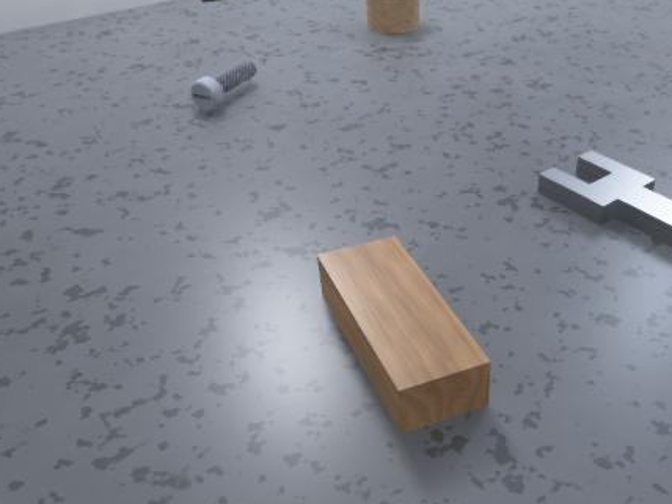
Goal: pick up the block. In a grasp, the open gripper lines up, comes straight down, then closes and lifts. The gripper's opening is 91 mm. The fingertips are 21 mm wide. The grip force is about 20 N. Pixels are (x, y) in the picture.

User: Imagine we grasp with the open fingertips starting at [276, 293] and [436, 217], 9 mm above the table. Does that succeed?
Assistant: No.
